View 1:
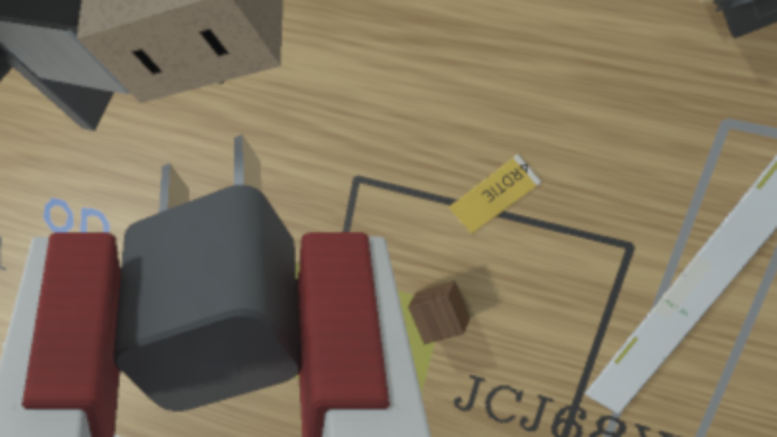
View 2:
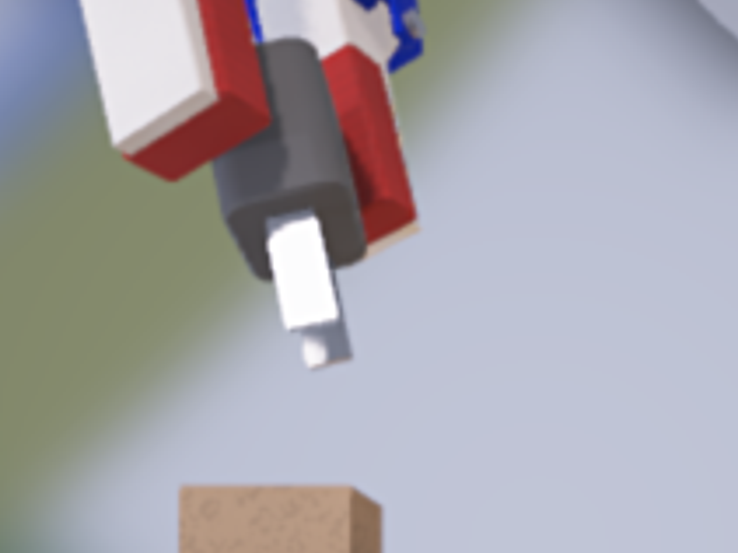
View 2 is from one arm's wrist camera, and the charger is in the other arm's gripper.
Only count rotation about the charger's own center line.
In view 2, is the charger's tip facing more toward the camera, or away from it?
Toward

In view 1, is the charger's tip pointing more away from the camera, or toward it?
Away

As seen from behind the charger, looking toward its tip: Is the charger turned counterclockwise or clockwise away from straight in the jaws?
Counterclockwise

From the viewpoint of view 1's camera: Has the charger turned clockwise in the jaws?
No
